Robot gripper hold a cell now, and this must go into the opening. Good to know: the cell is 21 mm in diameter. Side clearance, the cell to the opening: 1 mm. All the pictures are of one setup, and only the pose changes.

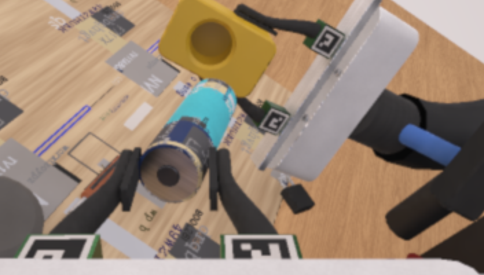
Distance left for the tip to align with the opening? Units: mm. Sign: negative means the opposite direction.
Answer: +1.2
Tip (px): (213, 101)
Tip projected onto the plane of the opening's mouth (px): (212, 70)
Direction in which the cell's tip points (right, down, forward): [0.25, -0.43, 0.87]

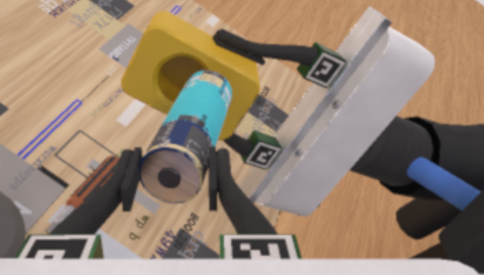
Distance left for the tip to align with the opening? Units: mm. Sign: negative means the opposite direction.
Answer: +12.2
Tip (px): (208, 92)
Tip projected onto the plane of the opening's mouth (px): (208, 88)
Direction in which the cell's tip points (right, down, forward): [0.21, -0.49, 0.85]

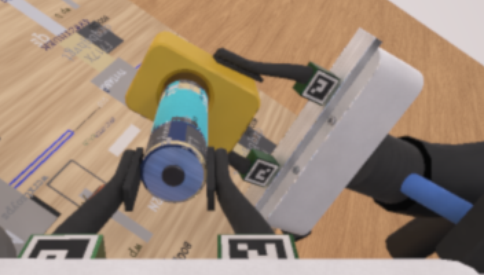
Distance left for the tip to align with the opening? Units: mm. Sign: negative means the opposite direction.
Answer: 0.0
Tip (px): (184, 102)
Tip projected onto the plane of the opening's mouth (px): (185, 97)
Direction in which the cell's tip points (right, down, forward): [0.04, -0.42, 0.90]
